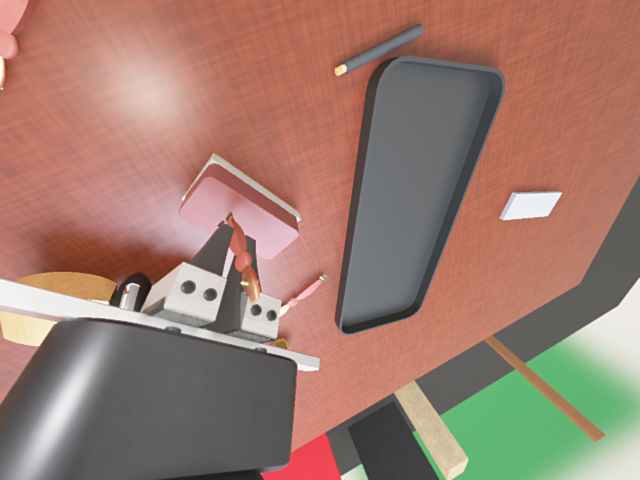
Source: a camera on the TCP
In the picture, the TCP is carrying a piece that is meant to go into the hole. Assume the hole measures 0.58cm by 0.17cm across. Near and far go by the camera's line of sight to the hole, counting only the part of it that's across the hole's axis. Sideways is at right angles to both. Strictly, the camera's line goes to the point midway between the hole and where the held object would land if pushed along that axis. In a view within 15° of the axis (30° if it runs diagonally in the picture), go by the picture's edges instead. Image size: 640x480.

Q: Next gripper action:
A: Swing the piece's rear end 15 deg left and 8 deg farther from the camera, pivoting on its tip. Shift the piece 3 mm left and 10 mm farther from the camera. Then slide it straight in.
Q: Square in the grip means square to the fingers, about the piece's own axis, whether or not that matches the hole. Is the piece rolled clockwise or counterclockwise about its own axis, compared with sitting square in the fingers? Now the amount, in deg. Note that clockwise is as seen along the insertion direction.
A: Unclear from this view: probably between 14 deg clockwise and 23 deg counterclockwise. A closer look or another angle would help.
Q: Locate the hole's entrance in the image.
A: [221, 223]
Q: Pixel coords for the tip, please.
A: [228, 215]
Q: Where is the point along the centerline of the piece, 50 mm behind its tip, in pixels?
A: [249, 279]
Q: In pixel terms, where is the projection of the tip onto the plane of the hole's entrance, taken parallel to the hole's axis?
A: [228, 212]
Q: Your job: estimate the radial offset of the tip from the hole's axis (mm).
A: 10 mm
